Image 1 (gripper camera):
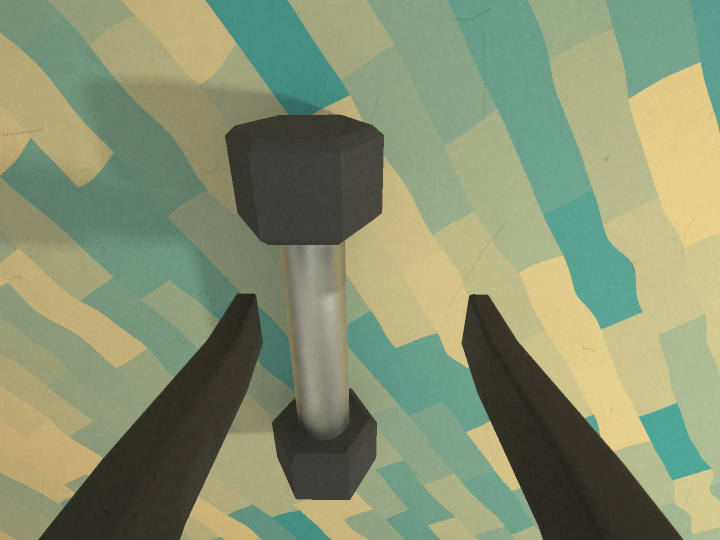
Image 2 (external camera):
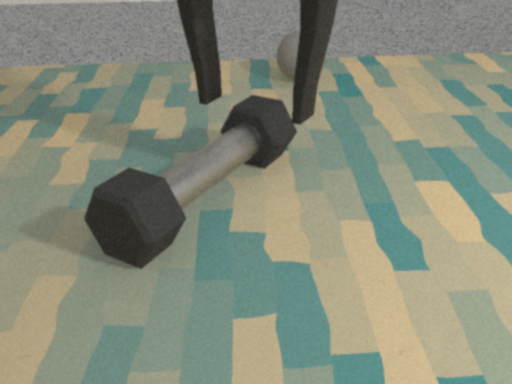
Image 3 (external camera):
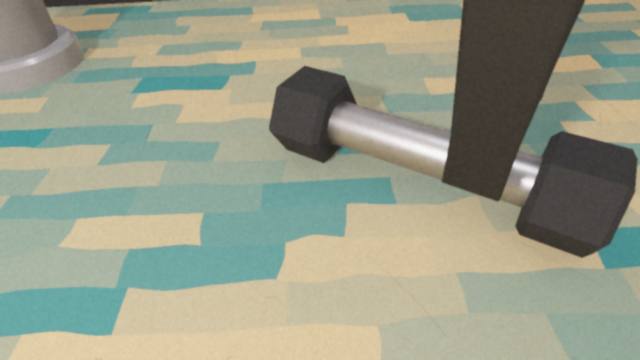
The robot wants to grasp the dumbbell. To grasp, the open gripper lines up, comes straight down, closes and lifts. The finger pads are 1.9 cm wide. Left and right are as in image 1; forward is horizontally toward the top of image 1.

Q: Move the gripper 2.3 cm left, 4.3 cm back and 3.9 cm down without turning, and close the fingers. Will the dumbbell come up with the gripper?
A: Yes

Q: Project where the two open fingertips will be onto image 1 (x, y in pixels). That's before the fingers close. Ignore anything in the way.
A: (237, 344) and (379, 344)

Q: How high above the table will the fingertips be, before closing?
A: 1.5 cm

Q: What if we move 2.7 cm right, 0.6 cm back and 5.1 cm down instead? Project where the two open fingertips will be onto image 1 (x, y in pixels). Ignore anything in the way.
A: (353, 256) and (502, 256)

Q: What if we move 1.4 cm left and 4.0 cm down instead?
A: (245, 256) and (405, 257)

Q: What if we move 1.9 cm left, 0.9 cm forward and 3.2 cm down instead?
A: (222, 245) and (395, 246)
